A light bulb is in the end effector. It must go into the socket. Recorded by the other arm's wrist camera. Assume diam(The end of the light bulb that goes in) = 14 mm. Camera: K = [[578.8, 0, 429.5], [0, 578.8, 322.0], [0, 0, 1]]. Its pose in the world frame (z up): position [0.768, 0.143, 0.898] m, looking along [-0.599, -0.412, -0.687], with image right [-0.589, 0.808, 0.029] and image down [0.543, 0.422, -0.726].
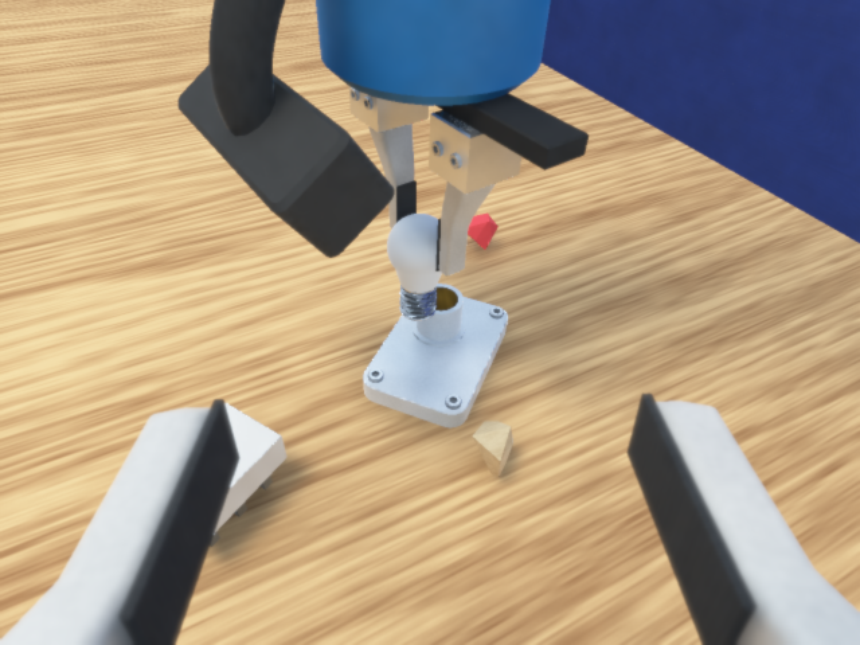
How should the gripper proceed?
Swing the light bulb's rear end 2.9° to the near side, pivoting on its lower end. Shift the light bulb 9 mm right and 12 mm to the far side. Then slide it straight in.

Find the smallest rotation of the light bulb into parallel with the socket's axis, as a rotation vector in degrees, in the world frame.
[-1, 3, 0]

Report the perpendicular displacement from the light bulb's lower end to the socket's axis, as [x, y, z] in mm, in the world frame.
[-14.9, 0.2, 0.0]
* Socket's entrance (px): (440, 298)
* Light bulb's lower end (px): (417, 310)
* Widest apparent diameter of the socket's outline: 36 px
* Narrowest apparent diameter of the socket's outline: 24 px
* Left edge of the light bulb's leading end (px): (400, 309)
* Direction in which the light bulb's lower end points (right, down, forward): [-0.04, 0.76, 0.65]
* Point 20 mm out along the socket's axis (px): (442, 258)

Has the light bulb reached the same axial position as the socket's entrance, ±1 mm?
No
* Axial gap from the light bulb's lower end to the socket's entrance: 4 mm
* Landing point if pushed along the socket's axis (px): (417, 318)
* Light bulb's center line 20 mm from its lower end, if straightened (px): (418, 269)
